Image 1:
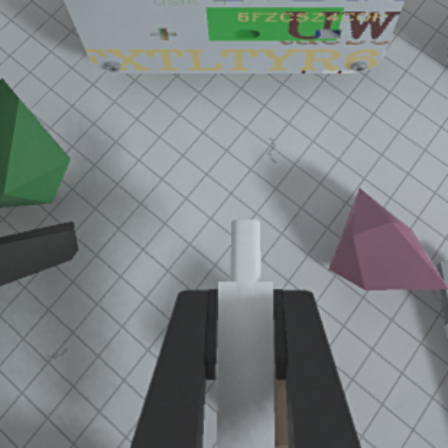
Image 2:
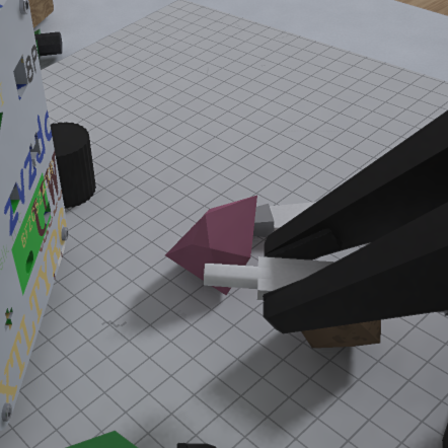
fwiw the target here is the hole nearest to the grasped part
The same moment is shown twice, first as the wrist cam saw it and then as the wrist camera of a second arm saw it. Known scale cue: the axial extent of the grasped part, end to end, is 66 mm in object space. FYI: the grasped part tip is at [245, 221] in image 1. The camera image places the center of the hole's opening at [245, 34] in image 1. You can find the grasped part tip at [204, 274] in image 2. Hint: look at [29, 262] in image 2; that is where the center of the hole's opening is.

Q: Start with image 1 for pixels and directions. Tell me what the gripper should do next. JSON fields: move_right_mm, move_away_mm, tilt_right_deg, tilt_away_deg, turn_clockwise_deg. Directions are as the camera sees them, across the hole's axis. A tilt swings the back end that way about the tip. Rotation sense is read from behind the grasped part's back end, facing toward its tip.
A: {"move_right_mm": 0.0, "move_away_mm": 0.0, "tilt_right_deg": 0, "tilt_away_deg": 0, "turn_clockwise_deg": 0}
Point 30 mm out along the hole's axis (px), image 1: [245, 154]
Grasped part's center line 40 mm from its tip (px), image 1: [245, 437]
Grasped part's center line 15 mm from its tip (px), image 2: [269, 278]
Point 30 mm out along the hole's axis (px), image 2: [143, 269]
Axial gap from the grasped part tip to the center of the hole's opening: 44.7 mm
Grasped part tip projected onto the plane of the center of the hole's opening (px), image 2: [29, 262]
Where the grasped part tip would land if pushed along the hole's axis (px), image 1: [245, 34]
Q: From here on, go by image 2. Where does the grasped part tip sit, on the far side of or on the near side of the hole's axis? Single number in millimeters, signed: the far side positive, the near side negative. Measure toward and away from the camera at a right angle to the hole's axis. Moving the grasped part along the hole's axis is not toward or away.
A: 0.0
